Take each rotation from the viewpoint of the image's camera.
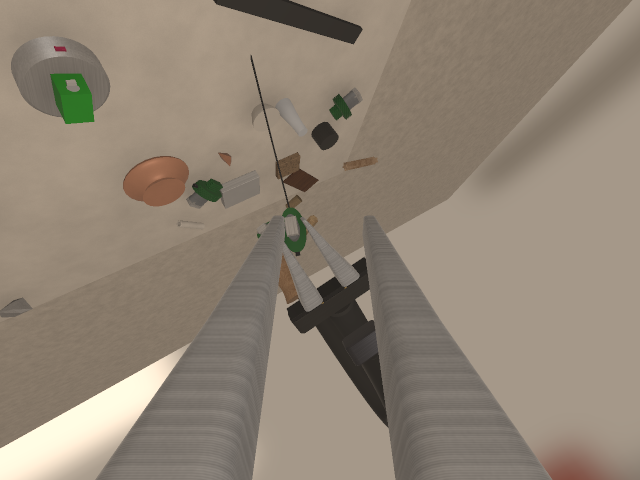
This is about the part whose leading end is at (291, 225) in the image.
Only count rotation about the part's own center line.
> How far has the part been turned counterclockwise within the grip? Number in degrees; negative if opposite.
-23

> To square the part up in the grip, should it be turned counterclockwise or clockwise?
counterclockwise
